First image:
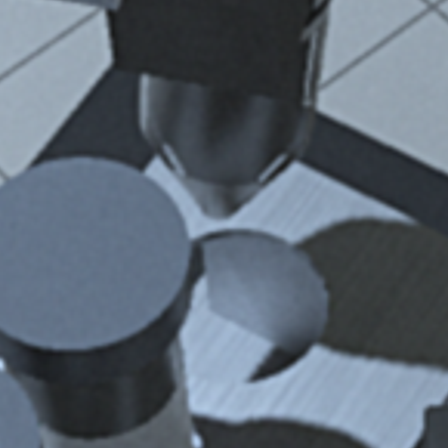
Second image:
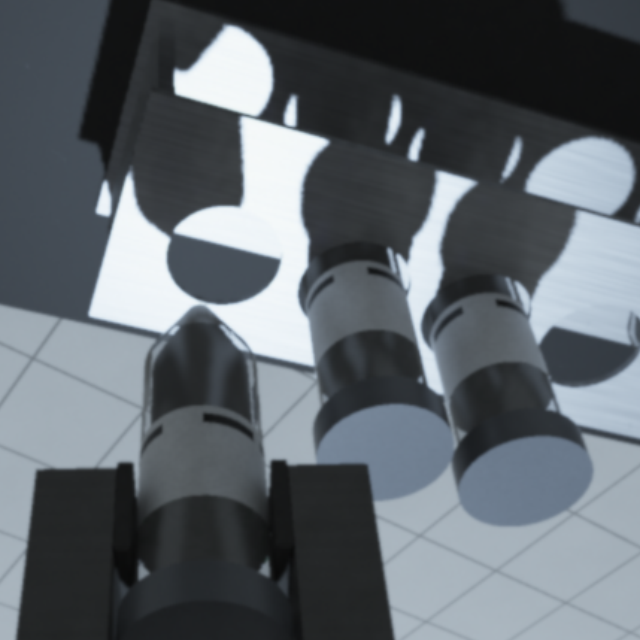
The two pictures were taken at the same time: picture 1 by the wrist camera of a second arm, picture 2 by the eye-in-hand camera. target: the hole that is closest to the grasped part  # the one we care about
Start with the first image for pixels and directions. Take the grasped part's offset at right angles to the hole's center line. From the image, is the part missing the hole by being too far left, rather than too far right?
Yes
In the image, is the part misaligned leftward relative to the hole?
Yes
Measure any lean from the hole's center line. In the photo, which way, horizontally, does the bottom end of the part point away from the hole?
Left
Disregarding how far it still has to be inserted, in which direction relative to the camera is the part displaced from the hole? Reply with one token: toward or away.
away
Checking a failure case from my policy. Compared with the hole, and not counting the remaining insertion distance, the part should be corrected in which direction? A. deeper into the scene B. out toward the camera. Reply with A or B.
B
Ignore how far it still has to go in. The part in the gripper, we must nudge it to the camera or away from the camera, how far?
To the camera, 5.3 mm.
